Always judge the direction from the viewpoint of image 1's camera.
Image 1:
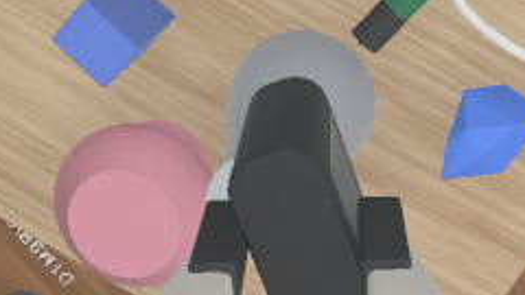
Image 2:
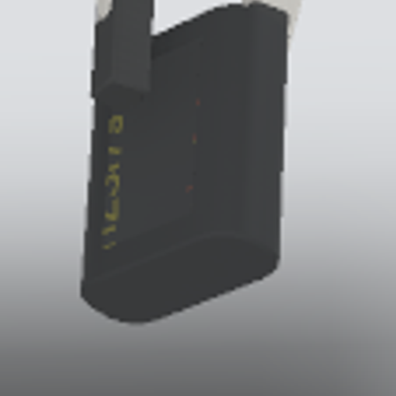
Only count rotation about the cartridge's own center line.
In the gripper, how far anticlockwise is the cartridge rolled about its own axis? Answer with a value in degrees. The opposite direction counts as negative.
18
